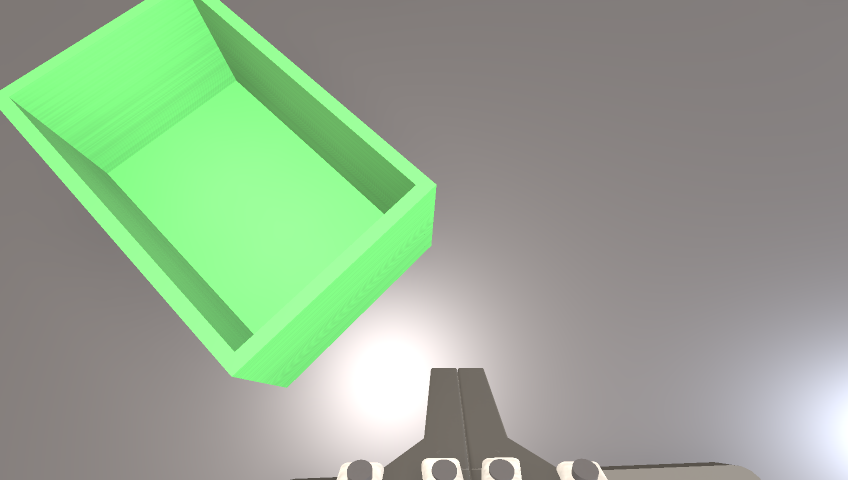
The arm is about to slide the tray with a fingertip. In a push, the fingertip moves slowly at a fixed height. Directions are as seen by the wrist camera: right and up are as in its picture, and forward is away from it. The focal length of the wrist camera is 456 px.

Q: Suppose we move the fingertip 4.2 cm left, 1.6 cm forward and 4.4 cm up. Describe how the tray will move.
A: It slides along with almost no turn.

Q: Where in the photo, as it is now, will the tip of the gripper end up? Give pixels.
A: (307, 223)
